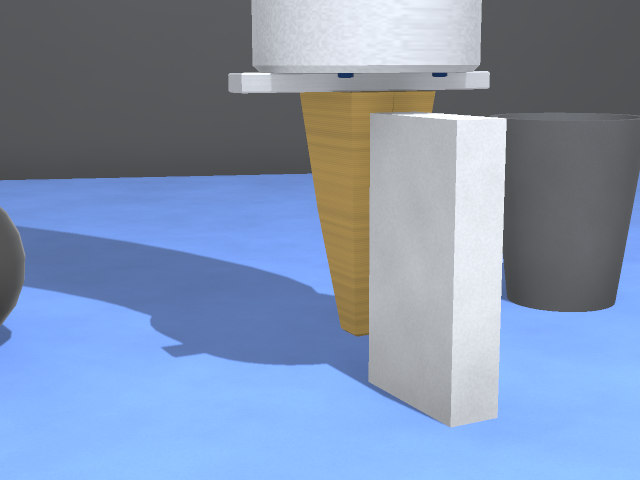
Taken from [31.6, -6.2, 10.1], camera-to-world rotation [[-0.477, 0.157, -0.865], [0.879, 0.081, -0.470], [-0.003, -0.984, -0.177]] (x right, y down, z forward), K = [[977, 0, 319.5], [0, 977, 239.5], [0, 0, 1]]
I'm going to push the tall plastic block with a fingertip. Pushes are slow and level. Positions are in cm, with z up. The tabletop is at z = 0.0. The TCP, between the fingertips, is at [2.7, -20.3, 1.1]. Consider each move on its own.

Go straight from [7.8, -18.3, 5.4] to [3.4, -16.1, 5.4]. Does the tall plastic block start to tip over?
Yes

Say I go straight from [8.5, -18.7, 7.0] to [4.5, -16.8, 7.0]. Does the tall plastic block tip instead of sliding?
Yes
